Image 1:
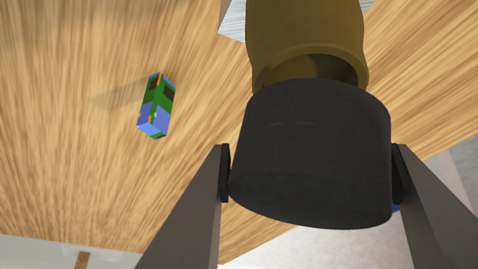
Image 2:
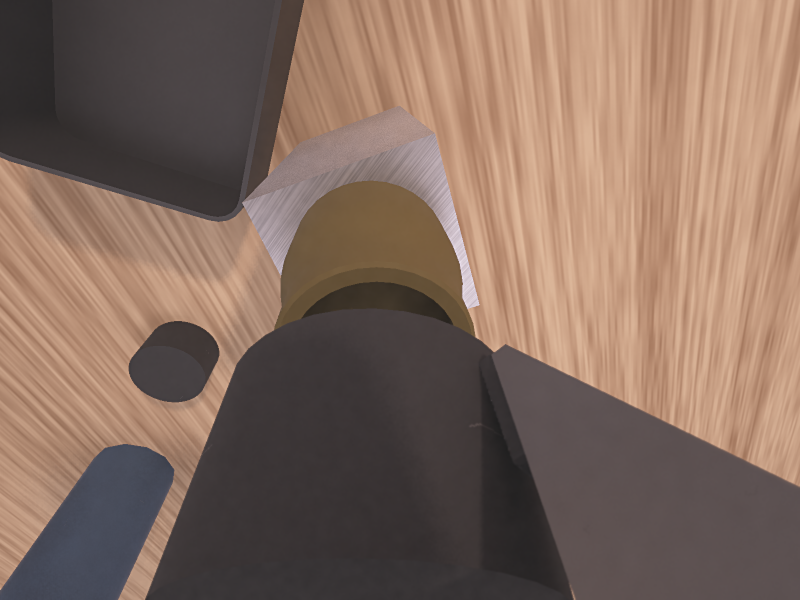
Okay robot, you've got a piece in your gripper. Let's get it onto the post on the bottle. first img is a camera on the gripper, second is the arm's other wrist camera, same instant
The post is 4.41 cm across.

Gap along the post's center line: 17 mm
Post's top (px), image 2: [375, 356]

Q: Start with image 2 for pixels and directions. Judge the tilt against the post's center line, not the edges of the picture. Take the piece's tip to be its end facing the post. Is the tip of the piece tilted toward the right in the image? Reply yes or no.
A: yes

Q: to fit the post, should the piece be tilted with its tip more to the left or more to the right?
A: left
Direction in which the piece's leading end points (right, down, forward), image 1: [0.21, -0.86, 0.47]
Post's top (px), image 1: [309, 89]
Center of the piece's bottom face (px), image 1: [313, 122]
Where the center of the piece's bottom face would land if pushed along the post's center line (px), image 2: [371, 353]
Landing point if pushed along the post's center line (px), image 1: [309, 87]
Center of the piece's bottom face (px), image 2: [373, 410]

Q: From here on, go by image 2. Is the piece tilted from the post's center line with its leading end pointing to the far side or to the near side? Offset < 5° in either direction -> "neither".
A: Near side

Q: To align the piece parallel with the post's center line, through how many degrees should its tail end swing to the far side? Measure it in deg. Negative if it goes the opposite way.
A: -11
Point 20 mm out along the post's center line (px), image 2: [378, 427]
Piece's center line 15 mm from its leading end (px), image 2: [369, 497]

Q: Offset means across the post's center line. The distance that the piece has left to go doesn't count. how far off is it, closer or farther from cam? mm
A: closer, 1 mm

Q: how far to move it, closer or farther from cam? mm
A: farther, 1 mm
